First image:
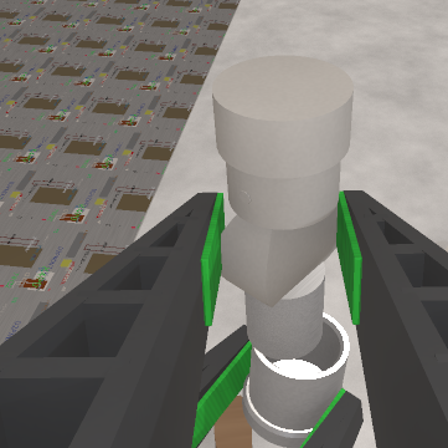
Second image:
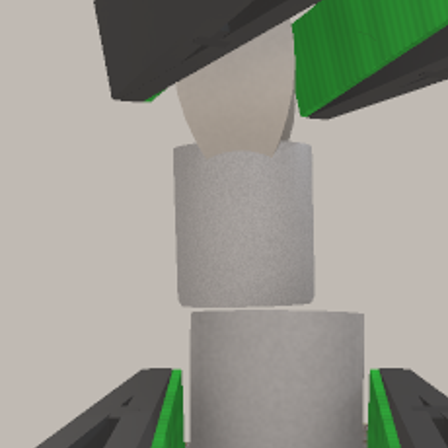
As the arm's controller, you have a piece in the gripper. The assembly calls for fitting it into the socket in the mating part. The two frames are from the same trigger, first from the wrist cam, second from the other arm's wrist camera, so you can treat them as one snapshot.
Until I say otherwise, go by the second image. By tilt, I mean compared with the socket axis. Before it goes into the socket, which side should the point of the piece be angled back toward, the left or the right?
It should be angled back toward the left.
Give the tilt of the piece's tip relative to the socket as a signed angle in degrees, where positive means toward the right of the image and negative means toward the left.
+2°
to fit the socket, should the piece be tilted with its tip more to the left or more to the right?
left
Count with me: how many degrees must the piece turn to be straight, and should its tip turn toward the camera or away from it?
6 degrees, toward the camera.
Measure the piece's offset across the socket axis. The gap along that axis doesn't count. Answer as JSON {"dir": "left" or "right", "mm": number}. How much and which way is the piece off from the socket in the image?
{"dir": "left", "mm": 4.1}
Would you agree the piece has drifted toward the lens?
Yes
